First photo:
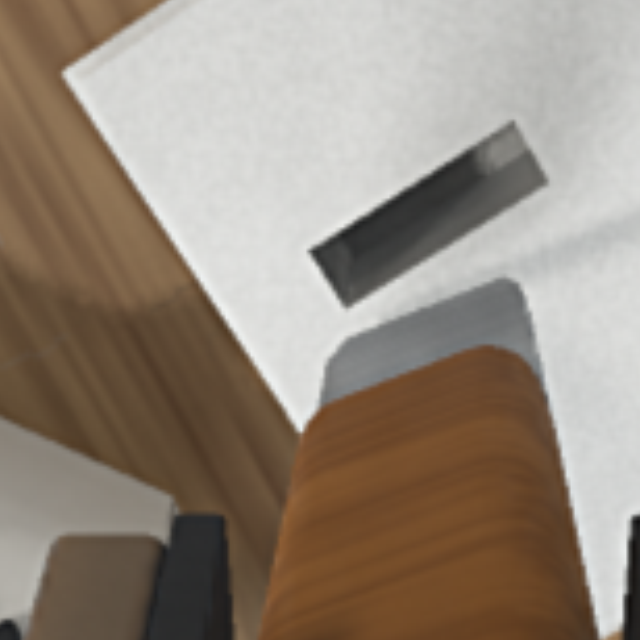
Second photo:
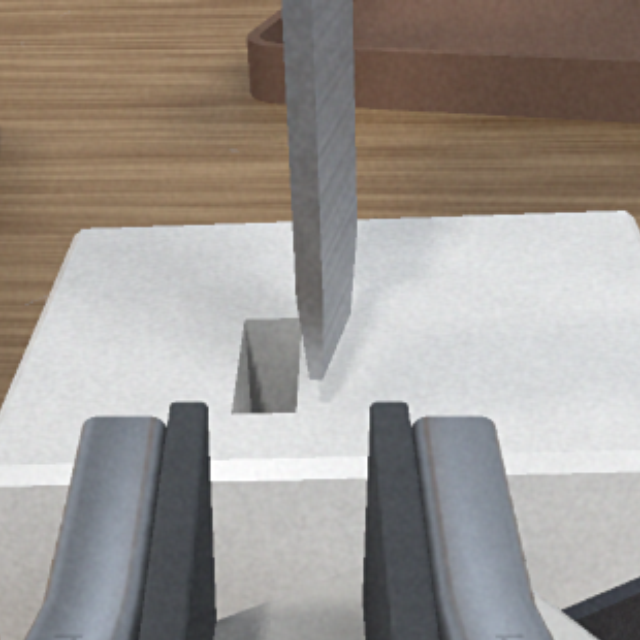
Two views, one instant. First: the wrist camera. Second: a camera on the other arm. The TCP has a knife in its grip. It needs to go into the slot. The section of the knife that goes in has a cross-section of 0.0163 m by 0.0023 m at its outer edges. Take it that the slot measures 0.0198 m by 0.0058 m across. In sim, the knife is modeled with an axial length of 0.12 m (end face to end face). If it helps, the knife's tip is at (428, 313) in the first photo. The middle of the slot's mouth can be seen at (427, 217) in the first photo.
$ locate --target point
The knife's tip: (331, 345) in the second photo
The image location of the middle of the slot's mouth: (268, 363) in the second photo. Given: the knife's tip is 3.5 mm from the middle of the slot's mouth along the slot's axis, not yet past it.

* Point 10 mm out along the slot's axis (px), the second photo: (262, 264)
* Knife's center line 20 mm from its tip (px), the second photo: (323, 126)

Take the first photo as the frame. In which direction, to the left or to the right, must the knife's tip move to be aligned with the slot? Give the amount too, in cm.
0.00 cm

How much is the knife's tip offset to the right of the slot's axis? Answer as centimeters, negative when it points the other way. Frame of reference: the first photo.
0.00
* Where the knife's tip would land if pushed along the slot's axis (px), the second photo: (332, 379)
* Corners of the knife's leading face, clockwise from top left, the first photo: (347, 337), (504, 275), (509, 289), (352, 349)
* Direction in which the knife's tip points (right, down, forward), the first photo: [0.00, -0.42, 0.91]

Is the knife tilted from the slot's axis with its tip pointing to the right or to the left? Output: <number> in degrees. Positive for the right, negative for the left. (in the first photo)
0
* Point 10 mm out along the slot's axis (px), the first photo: (427, 240)
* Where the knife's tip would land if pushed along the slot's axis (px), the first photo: (428, 303)

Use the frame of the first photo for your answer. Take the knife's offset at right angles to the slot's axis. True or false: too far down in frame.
True

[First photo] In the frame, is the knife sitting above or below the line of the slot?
Below

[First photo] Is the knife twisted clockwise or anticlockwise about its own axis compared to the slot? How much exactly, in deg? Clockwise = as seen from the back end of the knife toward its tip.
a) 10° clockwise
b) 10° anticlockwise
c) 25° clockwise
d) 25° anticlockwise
a

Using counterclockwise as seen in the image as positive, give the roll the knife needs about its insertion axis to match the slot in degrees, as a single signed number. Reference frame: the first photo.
10
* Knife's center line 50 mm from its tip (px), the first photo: (428, 507)
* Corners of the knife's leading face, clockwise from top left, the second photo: (338, 313), (350, 313), (322, 380), (309, 379)

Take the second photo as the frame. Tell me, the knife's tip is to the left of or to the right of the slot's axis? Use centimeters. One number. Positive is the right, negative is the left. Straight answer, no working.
0.59

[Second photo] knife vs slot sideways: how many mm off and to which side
5.9 mm, right
